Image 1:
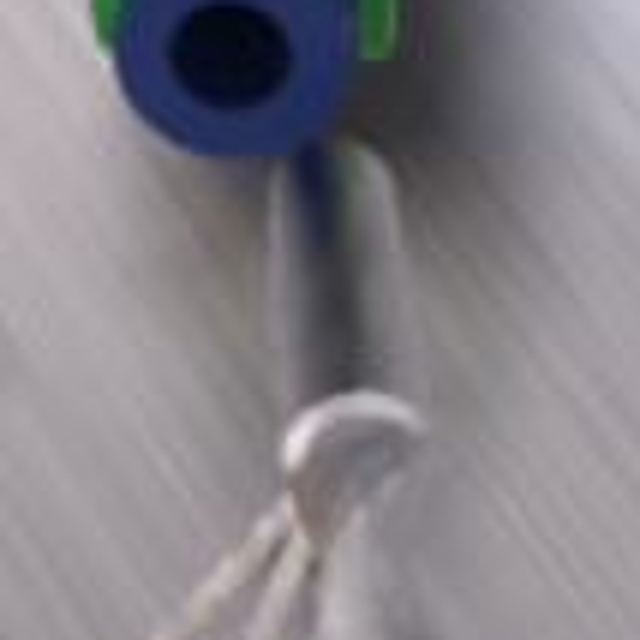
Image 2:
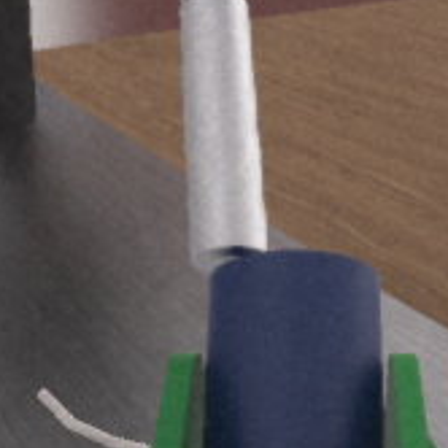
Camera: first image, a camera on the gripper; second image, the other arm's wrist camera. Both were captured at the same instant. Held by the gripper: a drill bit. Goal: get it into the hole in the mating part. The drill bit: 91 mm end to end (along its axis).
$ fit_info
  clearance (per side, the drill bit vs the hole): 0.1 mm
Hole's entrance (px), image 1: (229, 56)
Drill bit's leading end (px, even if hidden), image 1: (329, 189)
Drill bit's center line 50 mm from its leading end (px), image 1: (372, 547)
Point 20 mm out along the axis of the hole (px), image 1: (206, 176)
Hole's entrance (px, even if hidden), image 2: (294, 282)
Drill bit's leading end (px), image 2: (230, 266)
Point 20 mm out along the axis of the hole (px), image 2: (295, 136)
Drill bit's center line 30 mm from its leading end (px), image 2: (217, 67)
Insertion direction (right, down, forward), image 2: [-0.01, 0.83, -0.56]
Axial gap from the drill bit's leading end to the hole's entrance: 5.9 mm
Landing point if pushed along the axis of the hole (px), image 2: (229, 308)
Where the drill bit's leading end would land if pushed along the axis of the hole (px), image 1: (332, 154)
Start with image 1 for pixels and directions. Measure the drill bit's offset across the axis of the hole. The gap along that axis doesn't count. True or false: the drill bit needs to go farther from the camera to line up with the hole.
False
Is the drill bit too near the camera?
No
